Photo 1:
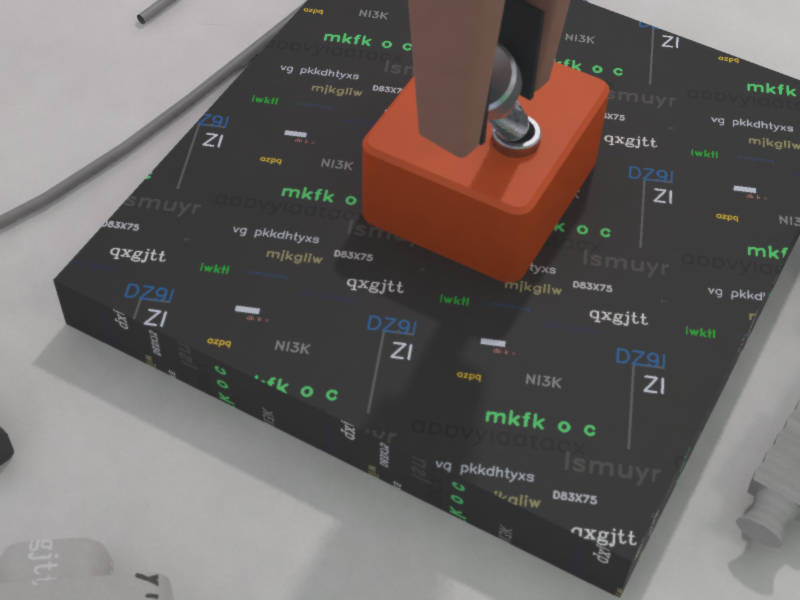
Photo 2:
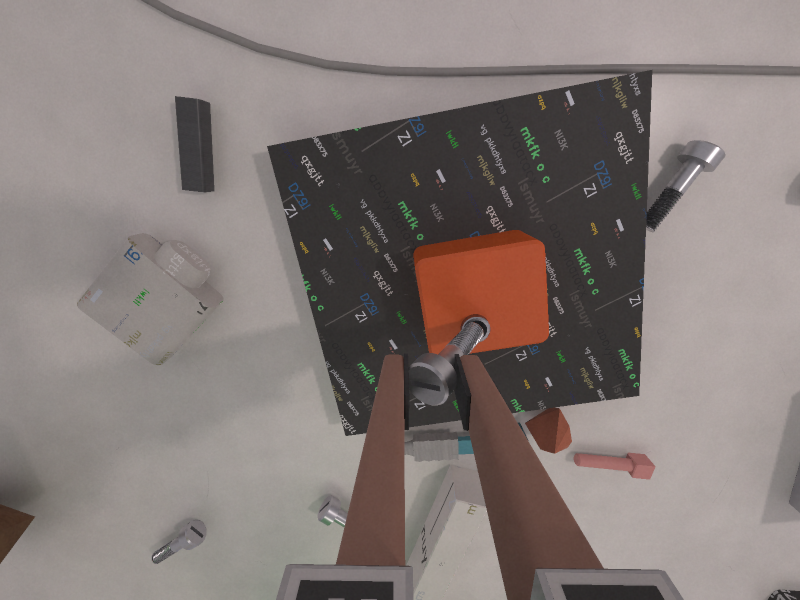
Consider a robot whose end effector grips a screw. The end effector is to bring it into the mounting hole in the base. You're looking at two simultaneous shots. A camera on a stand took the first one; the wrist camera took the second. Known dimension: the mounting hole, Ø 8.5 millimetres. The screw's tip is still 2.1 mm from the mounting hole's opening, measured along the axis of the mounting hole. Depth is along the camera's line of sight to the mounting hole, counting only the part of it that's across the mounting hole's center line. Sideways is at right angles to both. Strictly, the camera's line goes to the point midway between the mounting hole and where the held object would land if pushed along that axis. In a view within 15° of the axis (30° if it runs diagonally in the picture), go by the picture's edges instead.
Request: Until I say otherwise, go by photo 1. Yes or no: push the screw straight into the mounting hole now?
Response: No. Tilt the screw's back end 11.7° right and 31.1° to the far side, pivoting on its tip. Shift the screw 1.1 mm right and 0.6 mm to the far side. Then guide it straight in.
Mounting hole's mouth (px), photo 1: [516, 130]
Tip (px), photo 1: [512, 124]
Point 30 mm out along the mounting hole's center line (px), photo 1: [529, 30]
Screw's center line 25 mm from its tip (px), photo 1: [491, 94]
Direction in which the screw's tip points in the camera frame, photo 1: [0.25, 0.13, 0.96]
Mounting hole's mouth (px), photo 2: [476, 330]
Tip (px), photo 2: [474, 331]
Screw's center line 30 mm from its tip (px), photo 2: [438, 370]
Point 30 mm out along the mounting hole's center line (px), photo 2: [494, 369]
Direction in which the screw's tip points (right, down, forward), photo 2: [0.55, -0.35, 0.76]
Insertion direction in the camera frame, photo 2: [0.02, -0.32, 0.95]
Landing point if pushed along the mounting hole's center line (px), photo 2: [473, 328]
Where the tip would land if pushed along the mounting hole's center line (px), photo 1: [511, 131]
